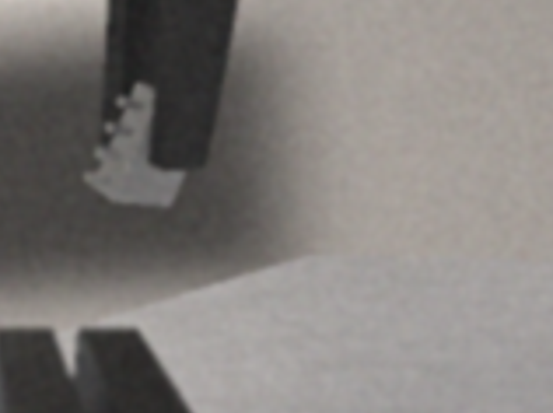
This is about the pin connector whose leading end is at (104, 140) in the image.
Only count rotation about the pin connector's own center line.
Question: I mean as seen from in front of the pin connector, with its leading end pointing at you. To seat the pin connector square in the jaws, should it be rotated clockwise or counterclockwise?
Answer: counterclockwise
